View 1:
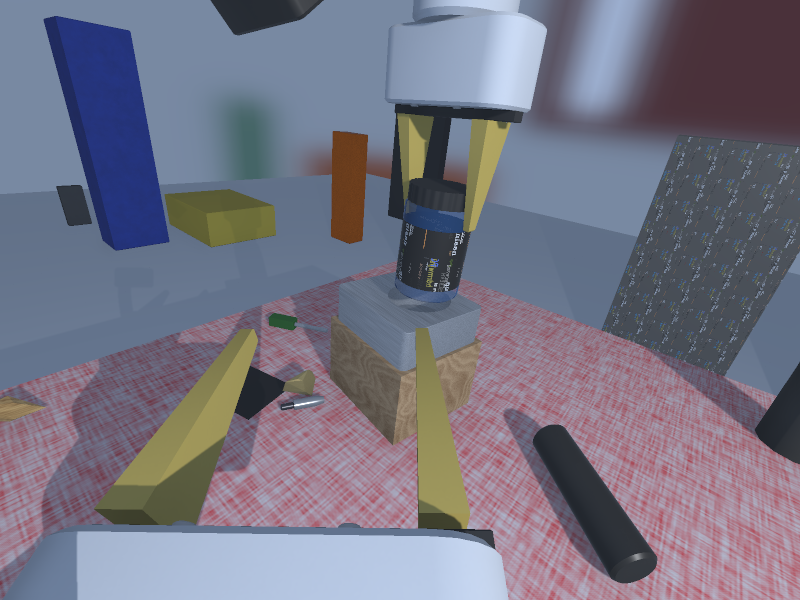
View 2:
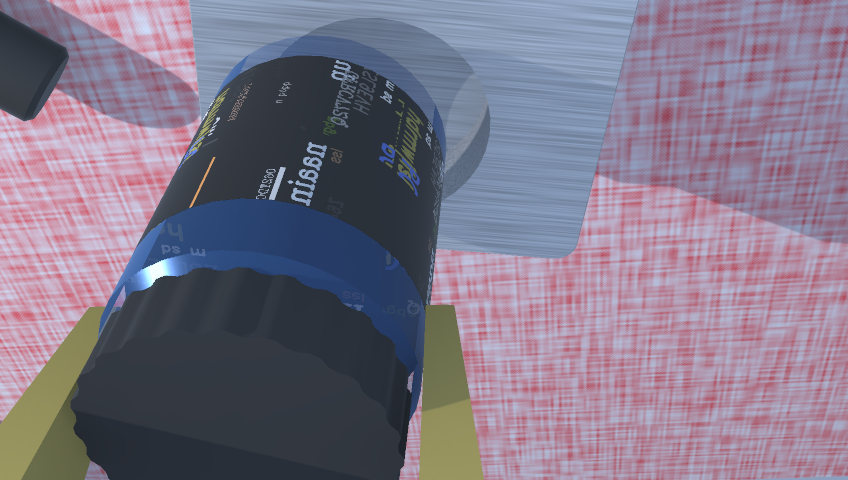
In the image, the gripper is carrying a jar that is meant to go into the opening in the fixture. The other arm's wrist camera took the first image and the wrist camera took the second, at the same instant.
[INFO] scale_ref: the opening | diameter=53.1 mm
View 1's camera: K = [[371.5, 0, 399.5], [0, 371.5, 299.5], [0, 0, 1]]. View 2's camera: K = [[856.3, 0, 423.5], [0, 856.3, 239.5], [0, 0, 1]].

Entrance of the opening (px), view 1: [419, 297]
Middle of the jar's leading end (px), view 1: [425, 288]
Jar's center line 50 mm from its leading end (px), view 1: [436, 228]
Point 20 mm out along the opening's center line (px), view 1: [422, 275]
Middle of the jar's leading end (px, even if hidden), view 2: [330, 138]
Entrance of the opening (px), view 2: [375, 125]
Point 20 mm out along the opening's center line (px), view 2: [367, 175]
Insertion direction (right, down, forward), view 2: [0.04, -0.64, 0.77]
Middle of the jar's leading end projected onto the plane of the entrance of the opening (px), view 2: [336, 109]
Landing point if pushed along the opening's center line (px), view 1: [423, 302]

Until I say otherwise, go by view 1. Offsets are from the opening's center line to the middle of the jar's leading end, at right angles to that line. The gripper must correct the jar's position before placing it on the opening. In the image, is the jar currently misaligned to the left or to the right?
To the right

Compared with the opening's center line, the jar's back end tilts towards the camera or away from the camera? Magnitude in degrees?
Towards, 1°

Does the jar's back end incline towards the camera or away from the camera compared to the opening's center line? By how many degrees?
Towards, 1°

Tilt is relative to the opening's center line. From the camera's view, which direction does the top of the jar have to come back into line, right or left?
Left

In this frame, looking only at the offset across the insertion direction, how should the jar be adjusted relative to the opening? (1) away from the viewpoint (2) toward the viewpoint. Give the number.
1
